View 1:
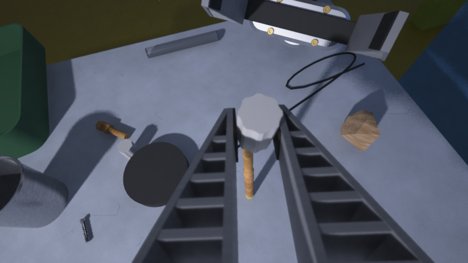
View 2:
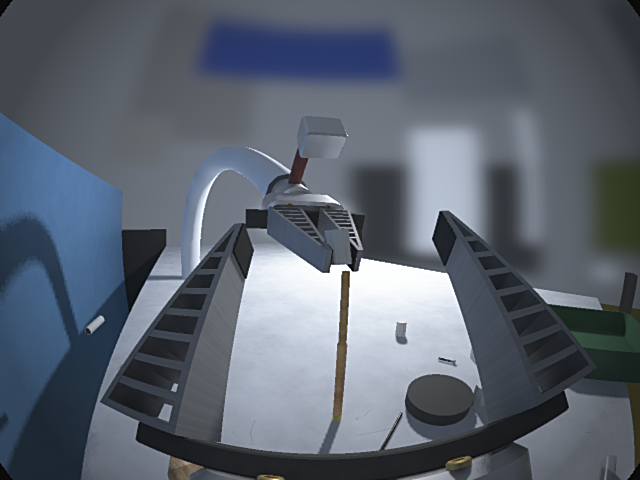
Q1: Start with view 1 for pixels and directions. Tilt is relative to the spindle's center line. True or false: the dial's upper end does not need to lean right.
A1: true
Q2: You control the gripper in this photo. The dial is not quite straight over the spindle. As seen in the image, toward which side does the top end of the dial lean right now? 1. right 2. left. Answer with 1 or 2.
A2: 1
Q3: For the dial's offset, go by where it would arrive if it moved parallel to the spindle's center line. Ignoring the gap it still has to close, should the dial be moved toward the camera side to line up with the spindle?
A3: No
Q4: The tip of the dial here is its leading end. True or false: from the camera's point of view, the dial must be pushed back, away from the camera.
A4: True
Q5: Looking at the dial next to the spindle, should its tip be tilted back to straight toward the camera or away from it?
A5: Its tip should be tilted back toward the camera.
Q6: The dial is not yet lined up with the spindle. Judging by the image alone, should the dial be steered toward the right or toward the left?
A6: Toward the left
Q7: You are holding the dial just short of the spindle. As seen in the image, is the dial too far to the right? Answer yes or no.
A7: Yes
